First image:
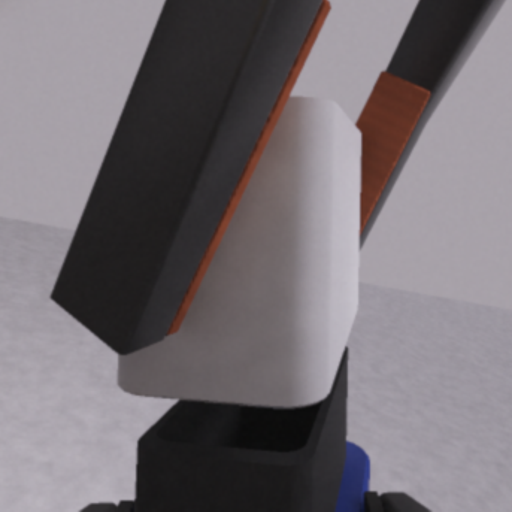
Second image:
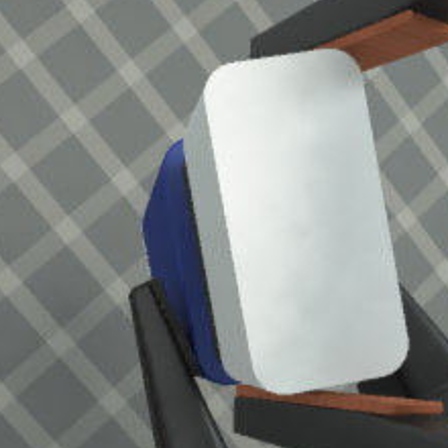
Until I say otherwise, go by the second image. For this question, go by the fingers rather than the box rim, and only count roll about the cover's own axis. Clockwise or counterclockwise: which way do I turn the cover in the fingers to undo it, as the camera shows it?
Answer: clockwise
